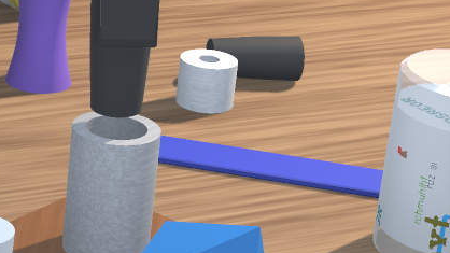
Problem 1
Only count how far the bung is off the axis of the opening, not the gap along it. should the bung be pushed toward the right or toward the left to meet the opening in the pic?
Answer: toward the right
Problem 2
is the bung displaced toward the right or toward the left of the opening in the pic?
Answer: toward the left
